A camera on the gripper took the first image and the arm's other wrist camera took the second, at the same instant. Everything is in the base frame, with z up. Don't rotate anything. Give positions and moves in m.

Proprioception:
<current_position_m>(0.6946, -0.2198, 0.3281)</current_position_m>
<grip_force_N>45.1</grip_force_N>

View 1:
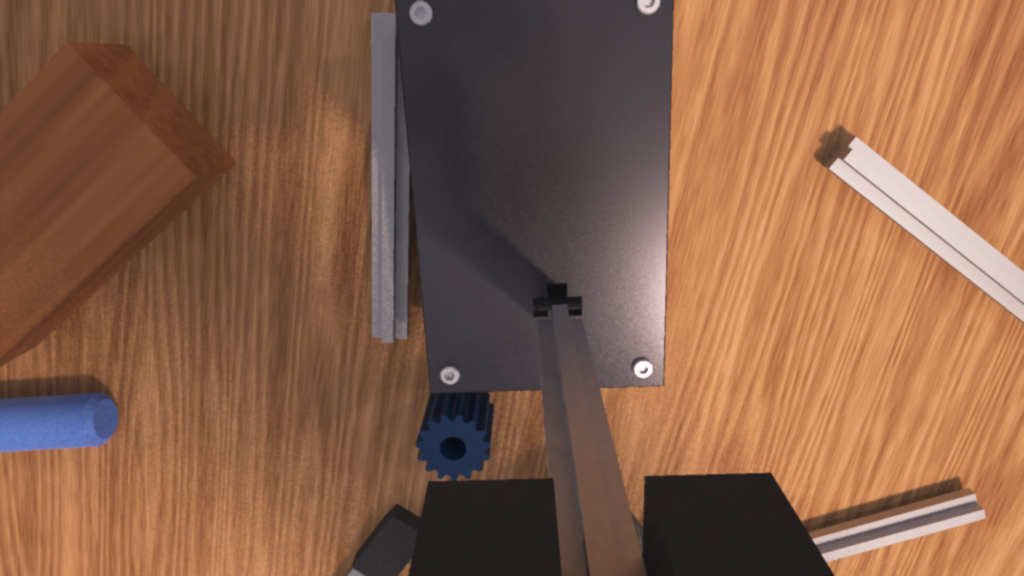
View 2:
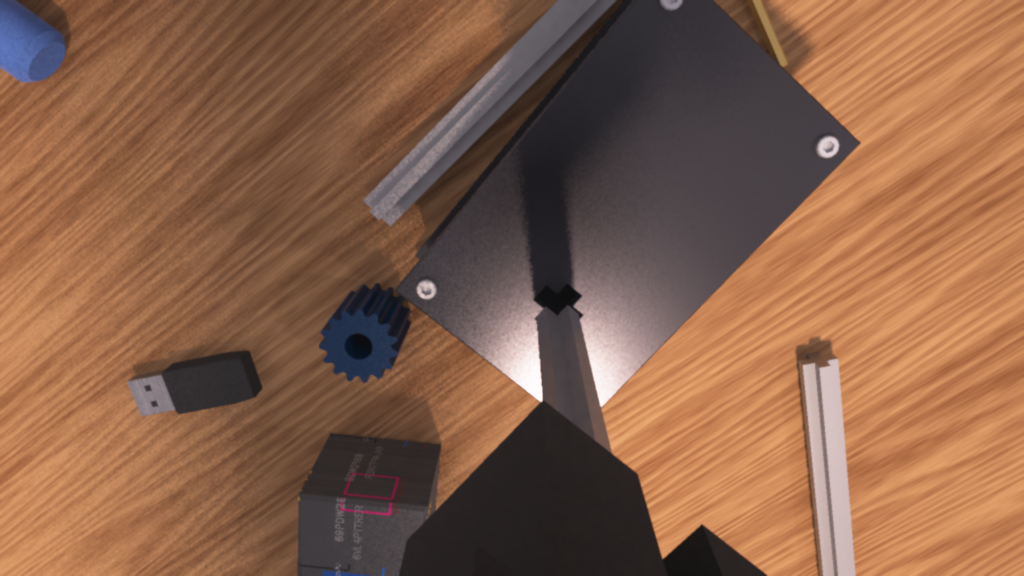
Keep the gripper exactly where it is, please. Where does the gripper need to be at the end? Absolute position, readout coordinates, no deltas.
(0.6946, -0.2198, 0.3281)
